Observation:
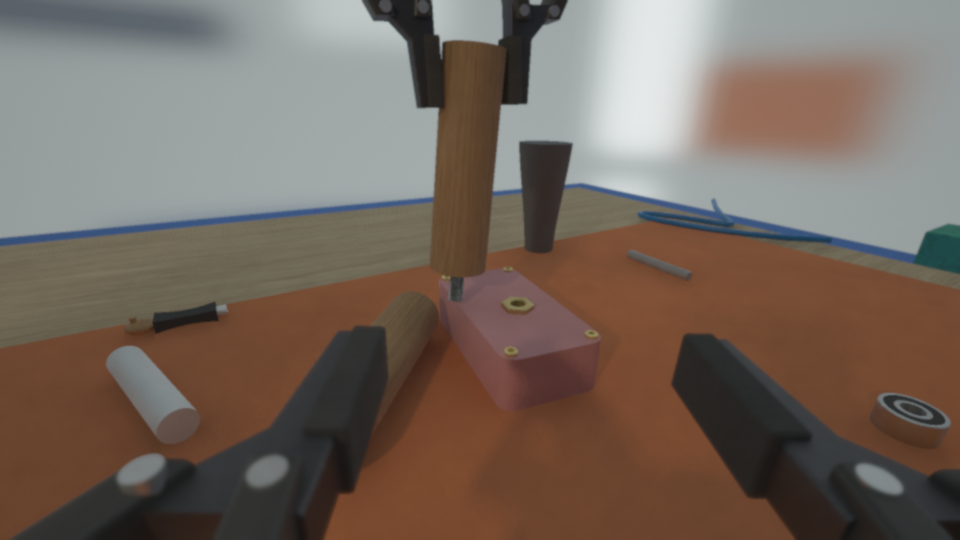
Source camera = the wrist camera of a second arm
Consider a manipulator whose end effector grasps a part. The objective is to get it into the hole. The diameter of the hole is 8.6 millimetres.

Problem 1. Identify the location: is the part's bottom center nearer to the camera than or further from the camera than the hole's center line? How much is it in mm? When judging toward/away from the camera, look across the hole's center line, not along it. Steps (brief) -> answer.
Bottom at [455, 299], hole at [517, 302]
Gap along the axis ≈ 0.4 mm
Pushed straight in, it lands at [455, 300]
Its miss has a component of 1.1 px further from the camera
Scale that way ≈ 0.78 px/mm
Offset = 1.1 / 0.78 = 1.4 mm
Answer: 1.4 mm further
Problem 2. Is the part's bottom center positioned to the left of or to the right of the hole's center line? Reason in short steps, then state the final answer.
Bottom at [455, 299], hole at [517, 302]
Gap along the axis ≈ 0.4 mm
Pushed straight in, it lands at [455, 300]
Its miss has a component of 62.5 px to the left
Scale that way ≈ 1.81 px/mm
Offset = 62.5 / 1.81 = 34.5 mm
Answer: left
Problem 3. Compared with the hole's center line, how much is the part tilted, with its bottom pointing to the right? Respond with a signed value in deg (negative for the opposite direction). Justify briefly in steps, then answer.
Bottom at [455, 299]
50 mm back along its center line: [462, 210]
If it were straight, that would be at [454, 210]
The difference has a component of 6.9 px to the right
At about 1.95 px/mm, that's 6.9 / 1.95 = 3.5 mm
Its back end leans asin(3.5 / 50) = 4° that way, so its bottom points to the left
Answer: -4
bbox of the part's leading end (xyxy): [448, 296, 462, 302]
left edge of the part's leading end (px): [448, 298]
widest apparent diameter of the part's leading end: 14 px
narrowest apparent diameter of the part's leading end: 6 px
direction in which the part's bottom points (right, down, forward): [-0.09, 0.94, 0.33]
